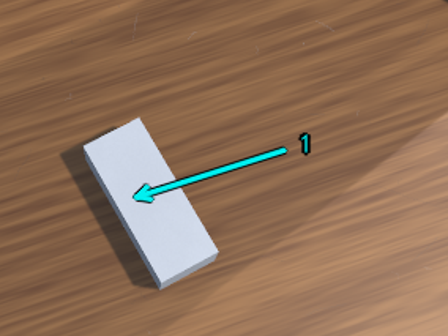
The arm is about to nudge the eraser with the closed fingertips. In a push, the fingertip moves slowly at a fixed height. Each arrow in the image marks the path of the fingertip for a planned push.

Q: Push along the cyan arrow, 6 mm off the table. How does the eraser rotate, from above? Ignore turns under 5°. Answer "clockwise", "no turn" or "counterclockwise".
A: counterclockwise
